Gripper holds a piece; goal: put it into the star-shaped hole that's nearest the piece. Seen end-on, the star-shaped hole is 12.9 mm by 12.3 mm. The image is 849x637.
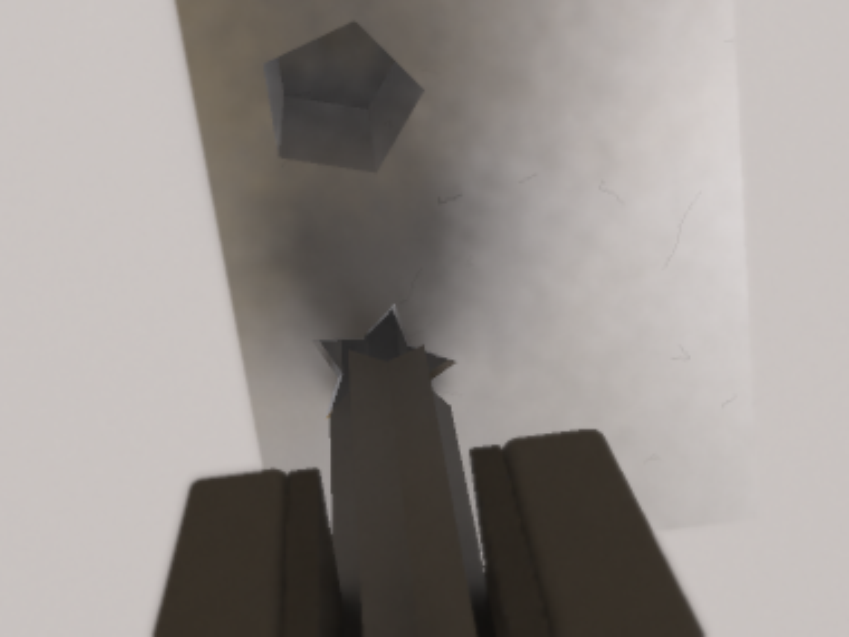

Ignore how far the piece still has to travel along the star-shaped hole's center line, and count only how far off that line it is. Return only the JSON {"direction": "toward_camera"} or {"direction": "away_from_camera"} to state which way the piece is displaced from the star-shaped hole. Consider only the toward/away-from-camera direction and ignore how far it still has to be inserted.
{"direction": "away_from_camera"}
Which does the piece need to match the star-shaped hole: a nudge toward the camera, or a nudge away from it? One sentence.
It needs a nudge toward the camera.
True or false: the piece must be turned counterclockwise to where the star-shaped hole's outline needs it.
True
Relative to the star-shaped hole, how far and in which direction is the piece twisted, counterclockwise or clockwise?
It's twisted 22° clockwise.
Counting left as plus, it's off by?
-0.6 mm
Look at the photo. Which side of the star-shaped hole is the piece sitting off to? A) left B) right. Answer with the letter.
B
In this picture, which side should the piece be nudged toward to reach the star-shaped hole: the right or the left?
It should be nudged toward the left.
